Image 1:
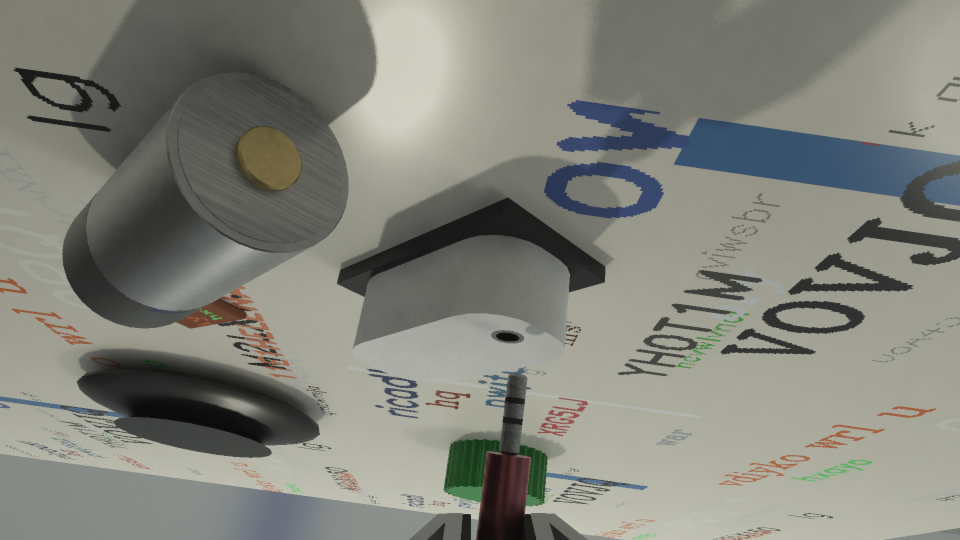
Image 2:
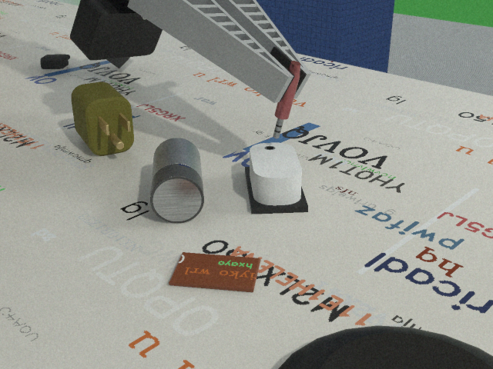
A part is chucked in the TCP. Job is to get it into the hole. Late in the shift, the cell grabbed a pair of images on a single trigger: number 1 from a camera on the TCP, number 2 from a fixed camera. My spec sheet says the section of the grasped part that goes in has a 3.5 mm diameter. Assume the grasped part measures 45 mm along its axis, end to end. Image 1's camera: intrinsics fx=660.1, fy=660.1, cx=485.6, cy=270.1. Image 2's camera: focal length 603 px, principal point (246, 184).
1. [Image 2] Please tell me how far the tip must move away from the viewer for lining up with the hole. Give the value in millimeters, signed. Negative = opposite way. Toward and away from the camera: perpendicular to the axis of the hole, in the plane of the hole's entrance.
-0.8

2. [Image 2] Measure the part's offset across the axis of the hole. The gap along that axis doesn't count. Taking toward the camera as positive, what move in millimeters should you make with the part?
0.8 mm

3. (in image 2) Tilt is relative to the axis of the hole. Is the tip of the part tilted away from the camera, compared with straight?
Yes

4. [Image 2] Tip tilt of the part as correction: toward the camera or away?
As correction, the tip should be tilted 10° toward the camera.

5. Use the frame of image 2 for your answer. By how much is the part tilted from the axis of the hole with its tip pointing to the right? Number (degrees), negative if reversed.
-12
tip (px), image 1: (518, 374)
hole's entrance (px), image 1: (507, 336)
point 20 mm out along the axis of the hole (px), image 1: (495, 448)
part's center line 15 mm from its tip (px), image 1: (508, 460)
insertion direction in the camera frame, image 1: [0.12, -0.88, 0.46]
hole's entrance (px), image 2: (269, 148)
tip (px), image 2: (275, 137)
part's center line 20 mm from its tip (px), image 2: (284, 106)
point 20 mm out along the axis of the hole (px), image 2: (270, 113)
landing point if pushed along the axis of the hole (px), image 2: (275, 147)
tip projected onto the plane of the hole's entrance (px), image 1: (521, 342)
